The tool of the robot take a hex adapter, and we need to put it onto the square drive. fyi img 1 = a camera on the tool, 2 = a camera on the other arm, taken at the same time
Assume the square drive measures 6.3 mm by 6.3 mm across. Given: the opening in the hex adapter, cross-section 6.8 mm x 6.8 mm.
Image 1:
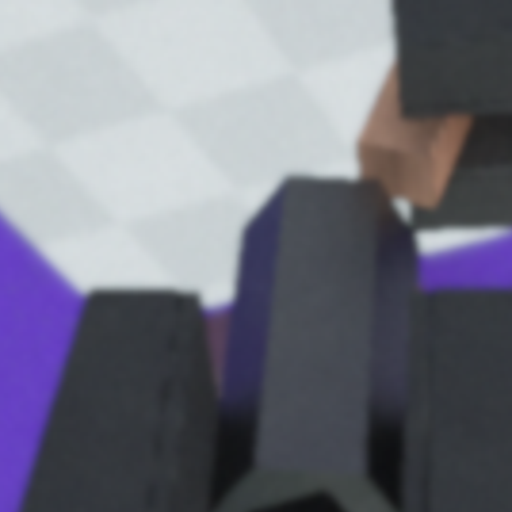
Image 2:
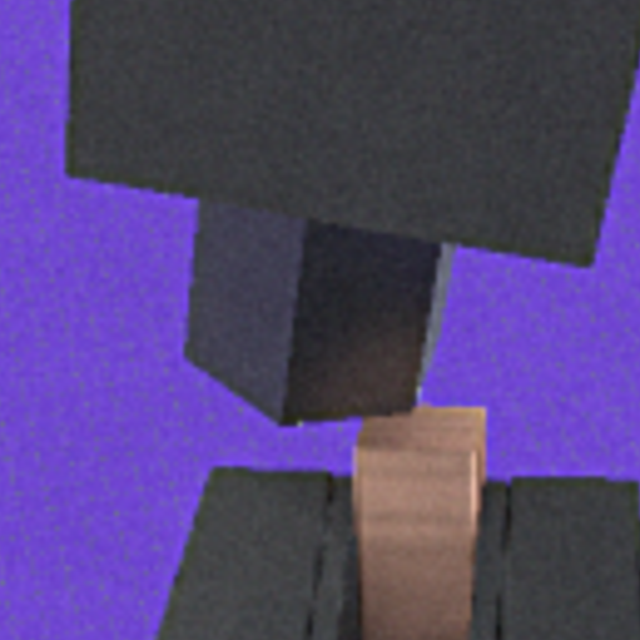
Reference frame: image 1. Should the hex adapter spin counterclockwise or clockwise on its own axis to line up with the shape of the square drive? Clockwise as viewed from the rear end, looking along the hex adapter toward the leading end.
clockwise
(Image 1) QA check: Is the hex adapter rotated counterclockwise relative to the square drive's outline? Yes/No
Yes
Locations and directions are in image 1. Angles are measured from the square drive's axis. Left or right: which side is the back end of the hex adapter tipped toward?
Right
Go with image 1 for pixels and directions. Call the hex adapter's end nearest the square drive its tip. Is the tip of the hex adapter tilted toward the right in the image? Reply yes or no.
no
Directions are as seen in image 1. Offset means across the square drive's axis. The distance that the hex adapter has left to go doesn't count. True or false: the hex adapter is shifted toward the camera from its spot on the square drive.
False
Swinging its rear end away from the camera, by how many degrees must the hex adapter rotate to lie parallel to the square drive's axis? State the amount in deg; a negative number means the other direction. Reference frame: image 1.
15
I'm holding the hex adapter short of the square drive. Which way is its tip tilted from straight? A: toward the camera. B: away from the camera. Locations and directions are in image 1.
B
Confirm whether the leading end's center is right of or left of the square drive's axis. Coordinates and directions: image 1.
left
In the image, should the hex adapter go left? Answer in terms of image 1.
No
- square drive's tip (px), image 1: (395, 174)
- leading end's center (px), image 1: (330, 231)
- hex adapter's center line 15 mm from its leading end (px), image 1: (319, 370)
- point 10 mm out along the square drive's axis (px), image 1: (351, 276)
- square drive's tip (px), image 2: (421, 427)
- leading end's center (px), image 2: (313, 349)
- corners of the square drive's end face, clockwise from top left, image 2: (367, 403), (487, 407), (478, 451), (352, 448)
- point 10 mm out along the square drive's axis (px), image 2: (419, 240)
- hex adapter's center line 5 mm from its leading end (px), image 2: (323, 274)
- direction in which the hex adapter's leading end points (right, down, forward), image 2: [-0.19, 0.76, 0.62]
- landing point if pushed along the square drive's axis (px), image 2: (314, 389)
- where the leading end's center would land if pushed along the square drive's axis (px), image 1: (340, 209)
